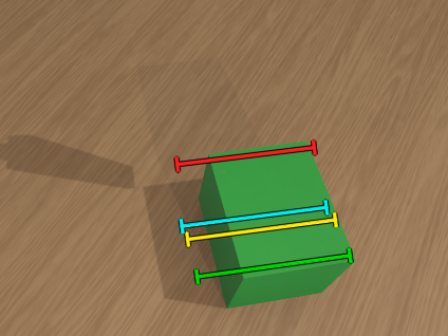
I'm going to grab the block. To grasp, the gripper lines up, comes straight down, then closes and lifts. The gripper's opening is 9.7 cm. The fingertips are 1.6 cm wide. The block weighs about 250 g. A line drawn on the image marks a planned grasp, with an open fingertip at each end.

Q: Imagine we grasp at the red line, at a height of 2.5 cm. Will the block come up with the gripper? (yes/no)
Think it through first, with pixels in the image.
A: Open fingertips: [177, 164] and [314, 147]
Way in: clear.
Between the pads: nothing. They close 0.6 cm to the side of it.
Answer: no
